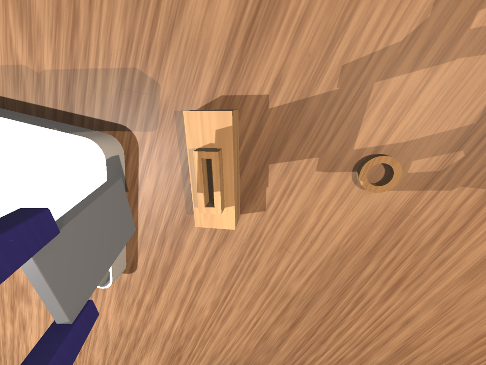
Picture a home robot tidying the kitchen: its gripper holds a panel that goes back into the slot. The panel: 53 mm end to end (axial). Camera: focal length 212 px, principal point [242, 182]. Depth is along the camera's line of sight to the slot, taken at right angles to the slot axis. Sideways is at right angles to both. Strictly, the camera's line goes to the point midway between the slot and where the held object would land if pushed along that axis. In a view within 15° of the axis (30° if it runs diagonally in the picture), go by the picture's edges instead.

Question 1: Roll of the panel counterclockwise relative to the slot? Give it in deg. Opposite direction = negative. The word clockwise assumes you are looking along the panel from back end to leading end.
-1
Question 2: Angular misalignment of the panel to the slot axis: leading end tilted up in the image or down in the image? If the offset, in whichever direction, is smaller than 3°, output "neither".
up
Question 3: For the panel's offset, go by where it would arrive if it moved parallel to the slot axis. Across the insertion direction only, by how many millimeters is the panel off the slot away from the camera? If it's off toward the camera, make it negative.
+27.7 mm
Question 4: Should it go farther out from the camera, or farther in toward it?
Farther in toward the camera, 27.7 mm.
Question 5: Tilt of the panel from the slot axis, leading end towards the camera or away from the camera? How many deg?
away, 3°
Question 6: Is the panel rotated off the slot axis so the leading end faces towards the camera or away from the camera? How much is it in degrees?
away, 3°
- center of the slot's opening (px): [207, 184]
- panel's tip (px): [124, 205]
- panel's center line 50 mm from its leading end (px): [52, 285]
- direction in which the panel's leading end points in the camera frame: [-0.01, -0.44, 0.90]
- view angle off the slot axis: 28°
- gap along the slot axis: 35.8 mm
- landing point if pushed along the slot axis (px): [158, 182]
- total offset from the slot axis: 36.2 mm
